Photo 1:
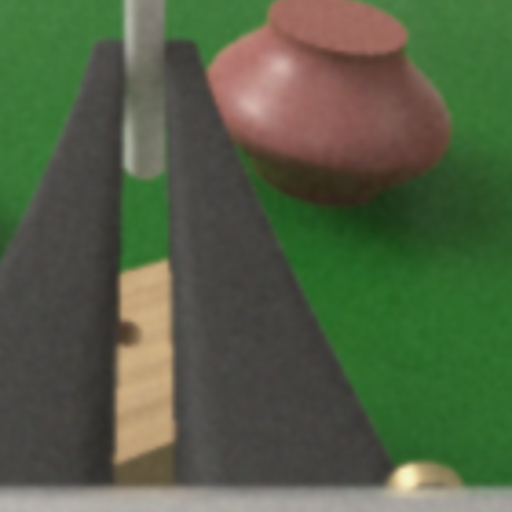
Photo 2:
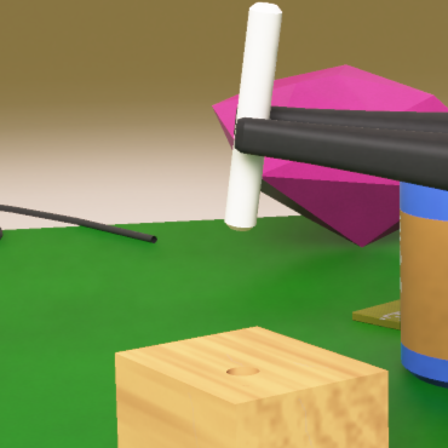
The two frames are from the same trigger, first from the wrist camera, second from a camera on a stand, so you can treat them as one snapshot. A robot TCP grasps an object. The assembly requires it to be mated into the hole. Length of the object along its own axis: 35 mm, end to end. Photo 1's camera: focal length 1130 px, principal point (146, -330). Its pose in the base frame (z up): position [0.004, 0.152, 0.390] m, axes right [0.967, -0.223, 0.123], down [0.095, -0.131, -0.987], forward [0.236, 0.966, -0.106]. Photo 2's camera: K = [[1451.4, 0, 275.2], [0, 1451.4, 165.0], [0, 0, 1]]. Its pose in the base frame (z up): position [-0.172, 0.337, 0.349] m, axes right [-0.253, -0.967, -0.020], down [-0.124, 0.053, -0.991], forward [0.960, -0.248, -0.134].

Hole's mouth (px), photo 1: (124, 332)
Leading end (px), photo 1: (145, 171)
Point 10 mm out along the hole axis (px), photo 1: (133, 262)
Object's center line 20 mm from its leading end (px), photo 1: (145, 34)
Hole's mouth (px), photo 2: (242, 371)
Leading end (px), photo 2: (239, 227)
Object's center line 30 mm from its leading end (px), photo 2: (262, 38)
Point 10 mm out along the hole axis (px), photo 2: (241, 309)
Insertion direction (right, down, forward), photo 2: [0.02, 0.99, 0.13]
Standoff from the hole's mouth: 23.0 mm
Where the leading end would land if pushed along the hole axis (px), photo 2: (243, 371)
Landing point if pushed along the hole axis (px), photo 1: (124, 332)

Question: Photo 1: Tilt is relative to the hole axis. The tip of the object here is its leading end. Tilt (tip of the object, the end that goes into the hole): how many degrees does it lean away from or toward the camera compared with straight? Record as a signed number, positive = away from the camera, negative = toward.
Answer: 8°
